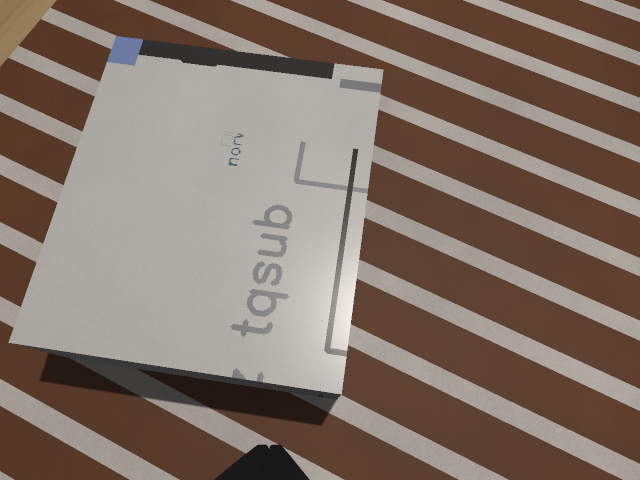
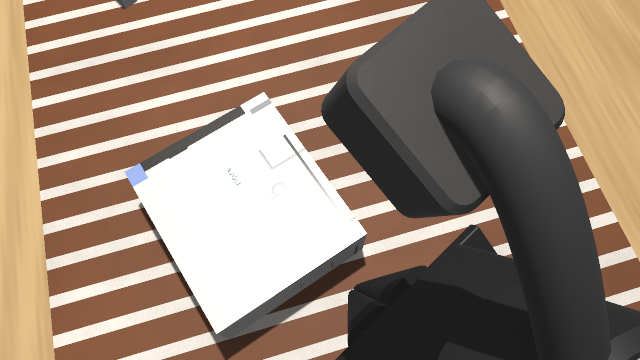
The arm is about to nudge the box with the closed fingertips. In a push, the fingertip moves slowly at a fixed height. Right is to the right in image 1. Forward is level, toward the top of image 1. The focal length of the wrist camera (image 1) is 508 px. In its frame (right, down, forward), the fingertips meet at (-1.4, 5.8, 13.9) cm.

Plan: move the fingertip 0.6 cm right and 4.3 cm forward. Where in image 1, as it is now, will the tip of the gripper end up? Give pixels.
(294, 297)

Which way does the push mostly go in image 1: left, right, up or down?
up

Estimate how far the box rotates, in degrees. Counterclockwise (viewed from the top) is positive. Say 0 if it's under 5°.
14

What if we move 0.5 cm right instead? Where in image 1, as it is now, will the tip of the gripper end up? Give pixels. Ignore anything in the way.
(287, 453)
